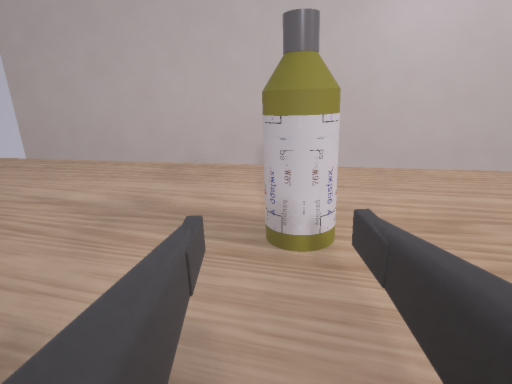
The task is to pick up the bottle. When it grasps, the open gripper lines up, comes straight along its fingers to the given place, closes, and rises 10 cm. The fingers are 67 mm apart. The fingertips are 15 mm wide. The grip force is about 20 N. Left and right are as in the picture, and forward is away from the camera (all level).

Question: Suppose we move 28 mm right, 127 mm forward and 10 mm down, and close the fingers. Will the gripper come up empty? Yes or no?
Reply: No

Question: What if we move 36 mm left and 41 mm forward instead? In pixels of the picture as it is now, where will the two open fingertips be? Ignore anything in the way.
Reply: (154, 206) and (269, 201)

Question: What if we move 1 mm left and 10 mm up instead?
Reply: (199, 212) and (350, 206)

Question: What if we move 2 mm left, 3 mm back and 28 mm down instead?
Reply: (204, 291) and (347, 285)

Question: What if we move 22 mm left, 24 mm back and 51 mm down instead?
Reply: (153, 369) and (310, 362)
